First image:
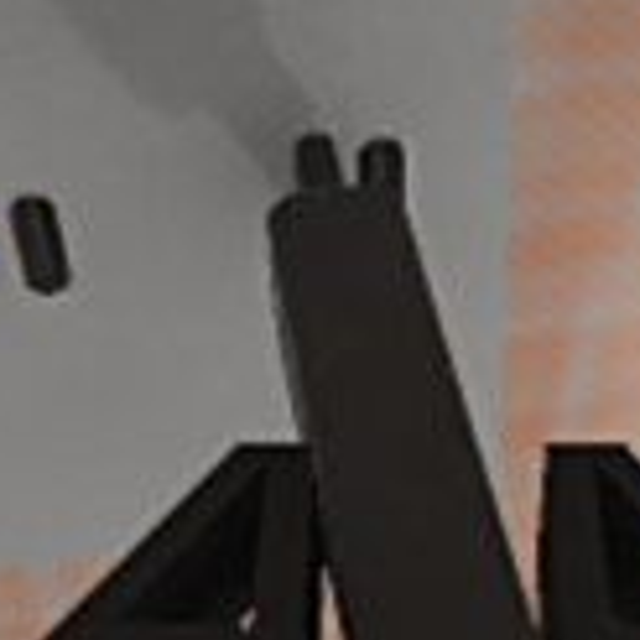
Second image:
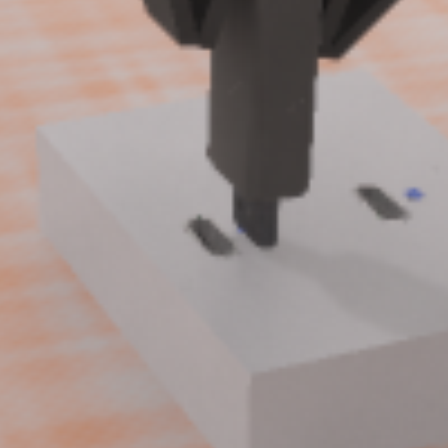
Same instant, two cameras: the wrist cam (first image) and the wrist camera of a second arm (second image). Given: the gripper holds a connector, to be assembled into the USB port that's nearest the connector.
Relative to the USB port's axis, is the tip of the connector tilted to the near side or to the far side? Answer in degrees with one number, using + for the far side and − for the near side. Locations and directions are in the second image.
-0.5
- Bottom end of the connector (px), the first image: (315, 181)
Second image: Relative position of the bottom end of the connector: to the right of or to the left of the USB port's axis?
Right
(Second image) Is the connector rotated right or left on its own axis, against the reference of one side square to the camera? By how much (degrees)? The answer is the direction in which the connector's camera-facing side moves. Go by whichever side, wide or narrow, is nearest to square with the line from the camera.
Hard to tell from this view: probably between 6.0° right and 34.0° right. A closer look or another angle would help.
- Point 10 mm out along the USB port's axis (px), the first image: (419, 307)
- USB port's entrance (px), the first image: (381, 189)
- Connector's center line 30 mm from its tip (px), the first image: (424, 605)
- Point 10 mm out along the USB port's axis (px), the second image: (212, 155)
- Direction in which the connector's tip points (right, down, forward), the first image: [-0.22, -0.57, 0.79]
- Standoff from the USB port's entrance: 0.8 mm
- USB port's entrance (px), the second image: (210, 236)
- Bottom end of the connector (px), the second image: (254, 233)
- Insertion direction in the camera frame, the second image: [-0.01, 0.86, 0.51]
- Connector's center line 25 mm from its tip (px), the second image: (265, 21)
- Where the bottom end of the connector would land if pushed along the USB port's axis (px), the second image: (254, 239)
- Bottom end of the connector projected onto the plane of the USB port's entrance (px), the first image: (313, 171)
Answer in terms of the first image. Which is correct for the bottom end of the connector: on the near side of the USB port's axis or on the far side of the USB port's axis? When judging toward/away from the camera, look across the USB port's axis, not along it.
Near side
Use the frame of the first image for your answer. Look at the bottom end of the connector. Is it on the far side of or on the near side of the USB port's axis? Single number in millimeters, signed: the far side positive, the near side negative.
-3.1
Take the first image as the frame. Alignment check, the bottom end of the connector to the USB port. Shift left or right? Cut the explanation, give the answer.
Right
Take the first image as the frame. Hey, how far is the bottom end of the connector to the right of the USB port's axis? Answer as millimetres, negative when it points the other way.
-3.7
